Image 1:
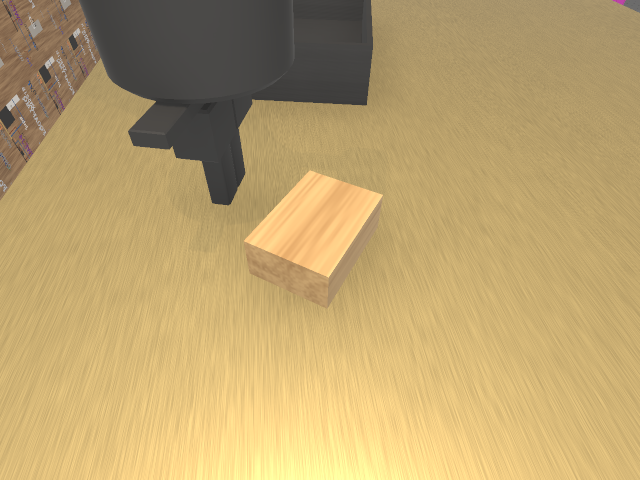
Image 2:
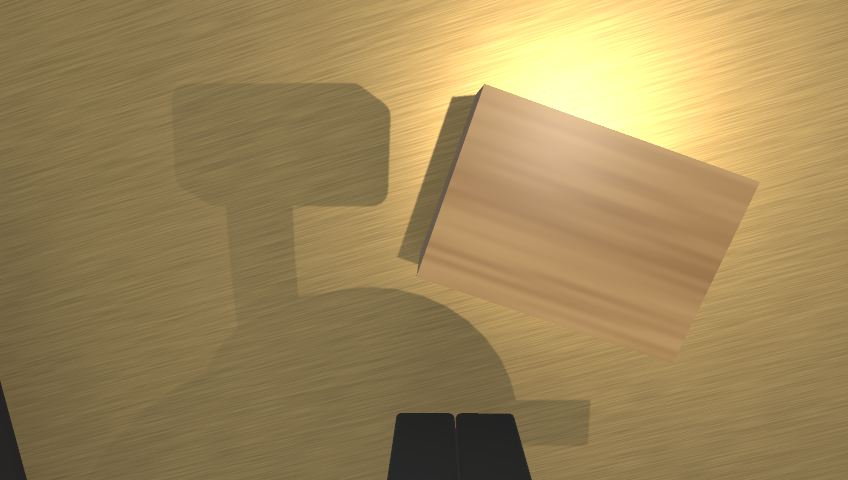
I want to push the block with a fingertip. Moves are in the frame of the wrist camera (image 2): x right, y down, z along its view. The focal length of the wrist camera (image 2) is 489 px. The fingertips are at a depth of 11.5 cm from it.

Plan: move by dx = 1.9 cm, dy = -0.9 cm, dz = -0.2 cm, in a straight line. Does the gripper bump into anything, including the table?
No

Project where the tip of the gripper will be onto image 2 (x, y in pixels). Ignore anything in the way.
(538, 395)
